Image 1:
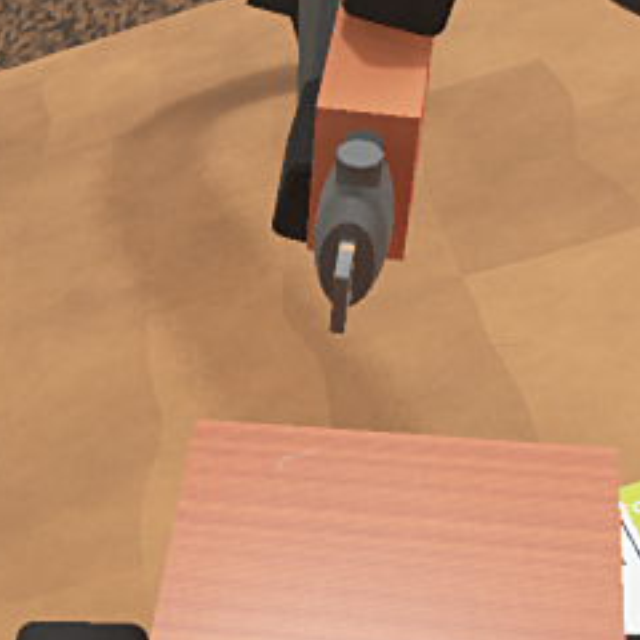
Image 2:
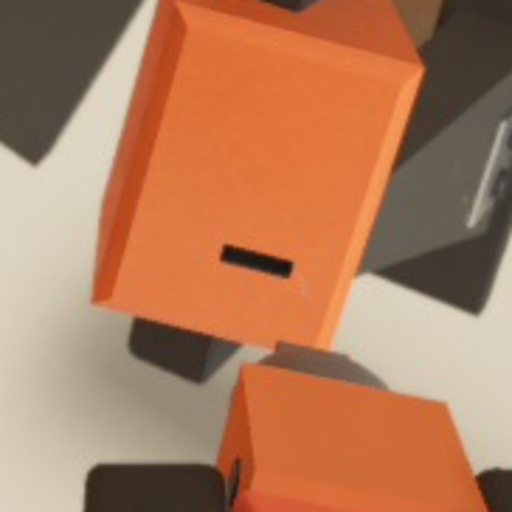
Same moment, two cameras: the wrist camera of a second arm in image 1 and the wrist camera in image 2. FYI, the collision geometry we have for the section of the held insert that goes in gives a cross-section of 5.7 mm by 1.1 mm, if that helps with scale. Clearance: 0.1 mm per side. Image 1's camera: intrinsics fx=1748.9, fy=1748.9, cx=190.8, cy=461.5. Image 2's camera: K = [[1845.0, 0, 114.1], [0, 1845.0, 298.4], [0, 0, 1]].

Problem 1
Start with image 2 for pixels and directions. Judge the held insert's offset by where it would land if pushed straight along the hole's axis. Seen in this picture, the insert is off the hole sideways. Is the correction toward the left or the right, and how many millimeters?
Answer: Toward the left, 3.2 mm
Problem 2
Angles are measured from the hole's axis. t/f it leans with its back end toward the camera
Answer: true
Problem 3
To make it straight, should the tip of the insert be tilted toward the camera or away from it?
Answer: The tip should be tilted 2° toward the camera.
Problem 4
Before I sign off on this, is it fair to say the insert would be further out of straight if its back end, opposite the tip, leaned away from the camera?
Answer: No
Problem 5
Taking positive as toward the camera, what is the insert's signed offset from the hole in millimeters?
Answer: -1.6 mm
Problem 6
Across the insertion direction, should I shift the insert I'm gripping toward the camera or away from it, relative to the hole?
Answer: I should shift it toward the camera.
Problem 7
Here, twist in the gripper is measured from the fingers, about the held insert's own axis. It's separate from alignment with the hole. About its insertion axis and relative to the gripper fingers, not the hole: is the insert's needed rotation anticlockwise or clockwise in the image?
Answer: anticlockwise
